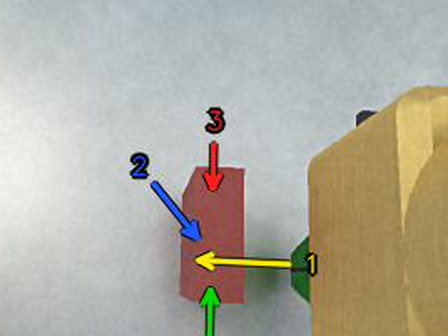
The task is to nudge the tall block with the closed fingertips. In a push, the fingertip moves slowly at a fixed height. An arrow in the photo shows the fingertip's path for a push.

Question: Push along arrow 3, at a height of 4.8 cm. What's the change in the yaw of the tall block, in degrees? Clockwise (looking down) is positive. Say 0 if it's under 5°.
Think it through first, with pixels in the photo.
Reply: The push goes from [213, 144] to [212, 188].
In the photo, it goes mostly down.
The center of mass is at [207, 239]. Projected to the push's height, it's at [212, 237].
The push's line passes through the center of mass.
Pushing down, through the center of mass, slides it with almost no turn.
Answer: 0
